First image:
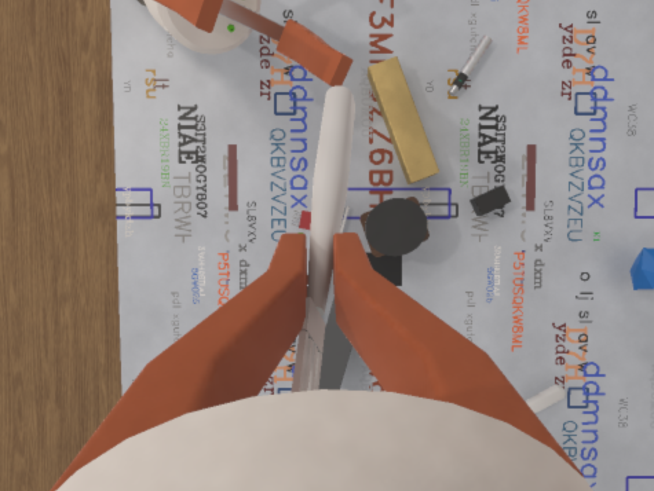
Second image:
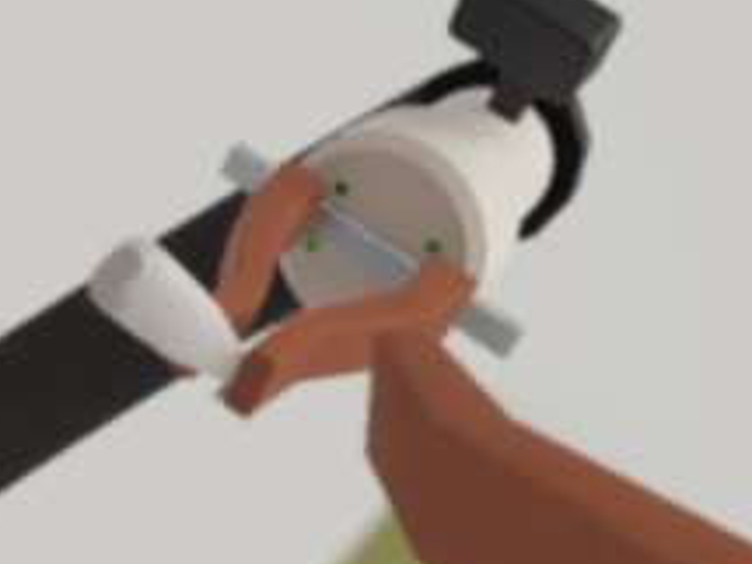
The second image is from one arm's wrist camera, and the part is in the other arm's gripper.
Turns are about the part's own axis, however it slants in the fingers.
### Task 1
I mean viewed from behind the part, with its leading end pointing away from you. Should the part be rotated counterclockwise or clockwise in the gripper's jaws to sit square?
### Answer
clockwise
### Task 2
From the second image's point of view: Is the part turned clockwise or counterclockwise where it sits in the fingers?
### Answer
clockwise
